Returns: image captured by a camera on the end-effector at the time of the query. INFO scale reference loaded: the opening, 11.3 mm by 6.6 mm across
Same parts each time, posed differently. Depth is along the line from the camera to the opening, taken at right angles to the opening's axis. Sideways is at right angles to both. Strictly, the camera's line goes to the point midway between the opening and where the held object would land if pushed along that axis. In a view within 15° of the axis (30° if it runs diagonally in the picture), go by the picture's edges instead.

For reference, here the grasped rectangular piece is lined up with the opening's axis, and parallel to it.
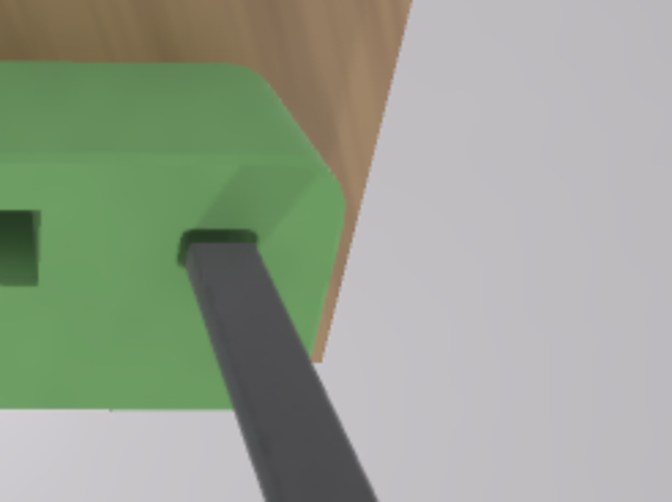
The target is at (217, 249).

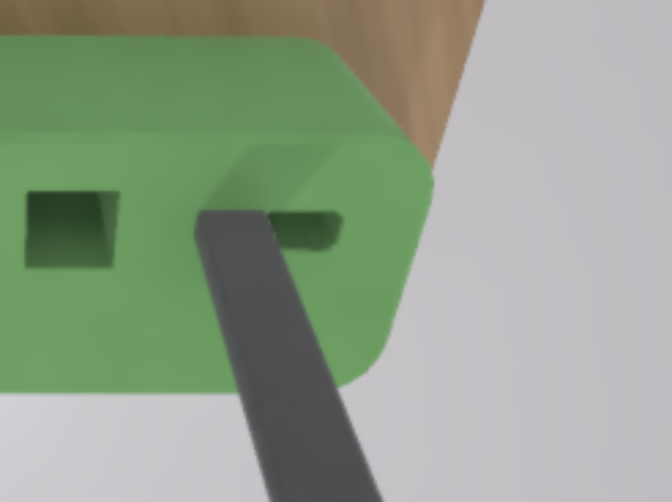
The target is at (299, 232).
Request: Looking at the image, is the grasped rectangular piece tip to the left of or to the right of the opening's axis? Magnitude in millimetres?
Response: 8 mm left
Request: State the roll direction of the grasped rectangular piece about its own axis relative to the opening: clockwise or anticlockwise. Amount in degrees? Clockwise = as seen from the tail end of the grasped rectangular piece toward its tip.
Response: 0°
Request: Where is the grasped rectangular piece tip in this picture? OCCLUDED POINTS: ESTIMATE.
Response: (229, 225)

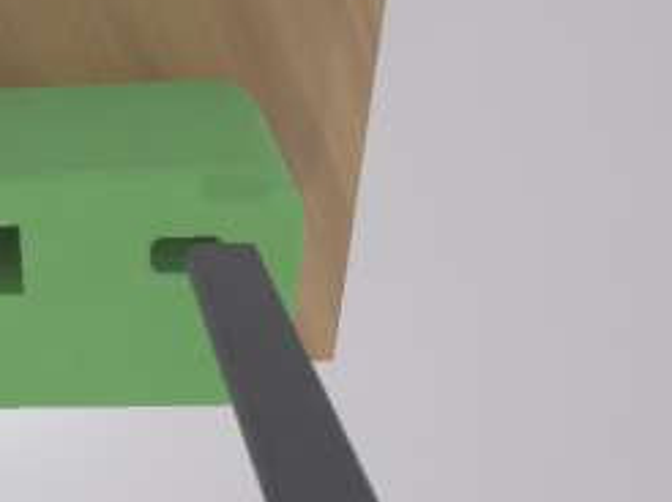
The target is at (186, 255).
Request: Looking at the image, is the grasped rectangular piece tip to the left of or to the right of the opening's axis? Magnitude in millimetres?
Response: 5 mm right
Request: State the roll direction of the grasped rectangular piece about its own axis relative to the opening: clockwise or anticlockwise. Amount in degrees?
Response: 5° clockwise
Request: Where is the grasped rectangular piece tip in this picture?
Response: (220, 258)

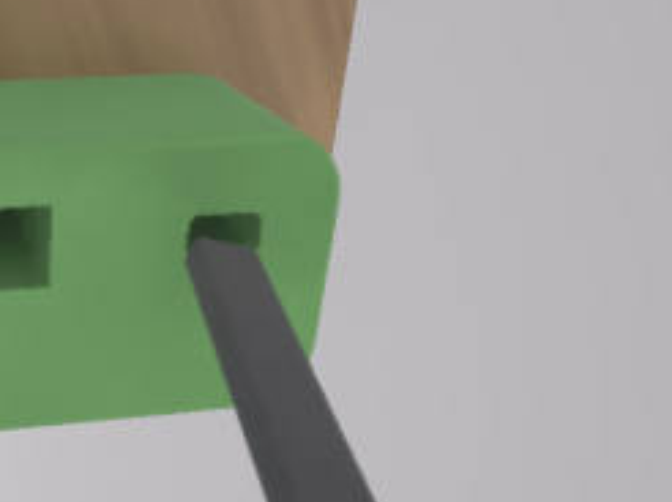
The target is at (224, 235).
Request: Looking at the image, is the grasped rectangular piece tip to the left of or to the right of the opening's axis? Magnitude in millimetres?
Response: 3 mm left
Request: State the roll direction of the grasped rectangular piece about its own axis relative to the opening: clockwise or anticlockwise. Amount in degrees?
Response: 14° clockwise
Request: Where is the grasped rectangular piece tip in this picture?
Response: (221, 258)

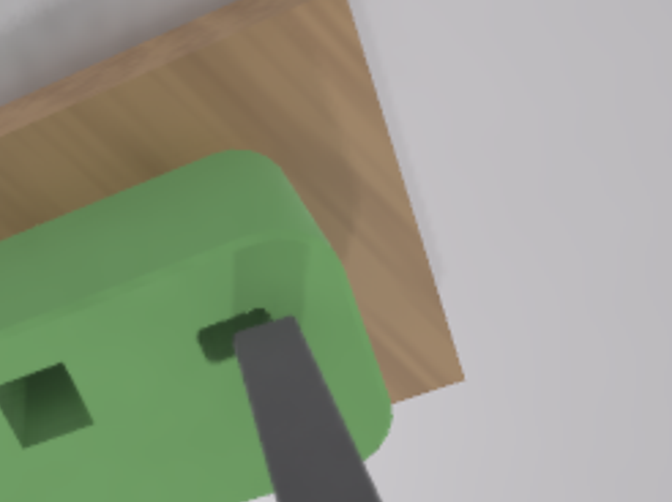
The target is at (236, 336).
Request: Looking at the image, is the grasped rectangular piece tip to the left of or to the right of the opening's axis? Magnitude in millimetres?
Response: 4 mm right
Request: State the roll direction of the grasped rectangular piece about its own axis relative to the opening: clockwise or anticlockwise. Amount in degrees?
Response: 2° clockwise
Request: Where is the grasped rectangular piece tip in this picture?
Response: (267, 339)

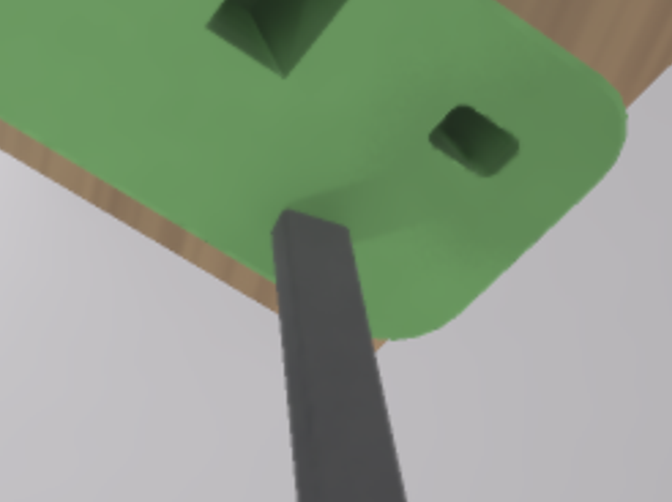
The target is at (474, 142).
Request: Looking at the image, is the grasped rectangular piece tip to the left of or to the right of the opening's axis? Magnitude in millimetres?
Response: 19 mm left
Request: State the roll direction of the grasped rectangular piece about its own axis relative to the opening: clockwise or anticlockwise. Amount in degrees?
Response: 16° anticlockwise
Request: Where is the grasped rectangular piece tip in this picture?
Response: (309, 232)

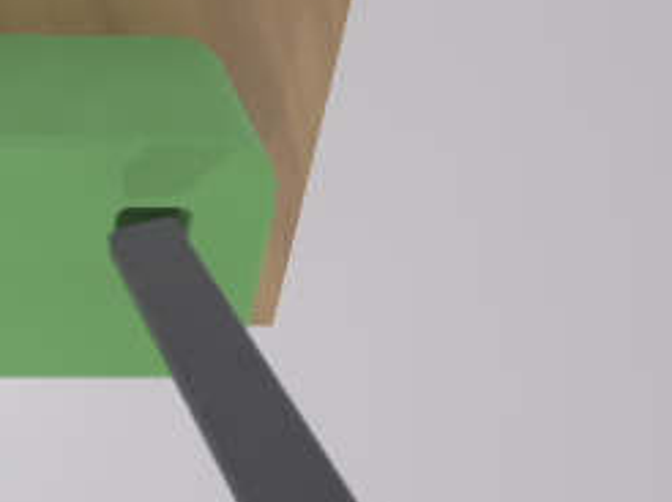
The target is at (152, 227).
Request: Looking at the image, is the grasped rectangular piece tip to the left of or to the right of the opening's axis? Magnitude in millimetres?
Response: 2 mm left
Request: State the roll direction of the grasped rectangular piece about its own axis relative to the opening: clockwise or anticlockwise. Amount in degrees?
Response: 9° anticlockwise
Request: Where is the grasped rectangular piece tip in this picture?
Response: (142, 238)

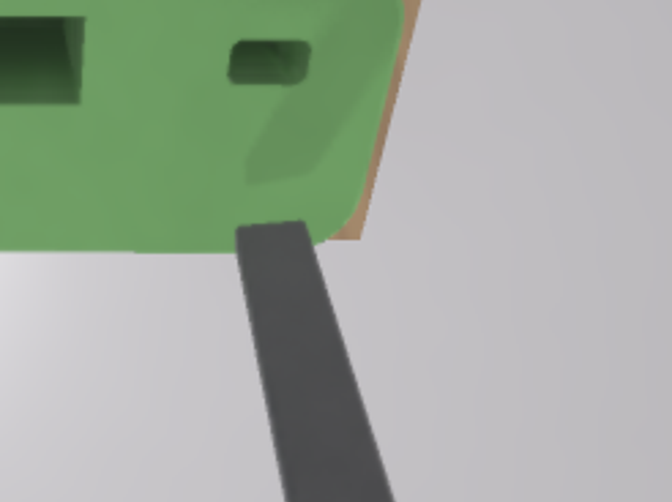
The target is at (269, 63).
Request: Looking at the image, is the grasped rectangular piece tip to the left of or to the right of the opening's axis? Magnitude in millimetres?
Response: 12 mm left
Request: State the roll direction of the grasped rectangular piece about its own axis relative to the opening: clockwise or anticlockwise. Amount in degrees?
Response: 10° anticlockwise
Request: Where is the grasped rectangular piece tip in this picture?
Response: (270, 238)
